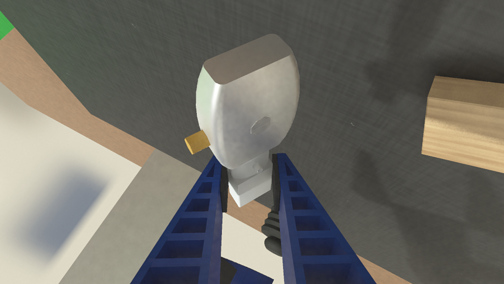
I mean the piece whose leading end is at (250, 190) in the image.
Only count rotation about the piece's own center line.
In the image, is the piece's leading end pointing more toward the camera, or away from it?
away

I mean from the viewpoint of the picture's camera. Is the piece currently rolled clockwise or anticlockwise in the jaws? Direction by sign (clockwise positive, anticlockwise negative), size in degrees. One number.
-31

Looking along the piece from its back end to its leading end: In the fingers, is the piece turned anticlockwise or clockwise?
anticlockwise
